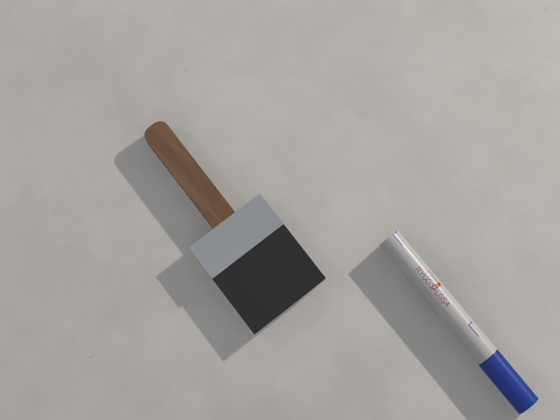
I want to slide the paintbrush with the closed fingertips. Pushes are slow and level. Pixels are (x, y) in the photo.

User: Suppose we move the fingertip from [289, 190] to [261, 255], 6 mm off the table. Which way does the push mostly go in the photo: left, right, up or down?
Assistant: down

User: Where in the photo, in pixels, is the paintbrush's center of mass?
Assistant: [234, 234]

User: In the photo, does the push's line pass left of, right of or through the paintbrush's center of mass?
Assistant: Right of it

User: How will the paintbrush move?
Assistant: It slides, and turns clockwise by about 25° (seen from above).
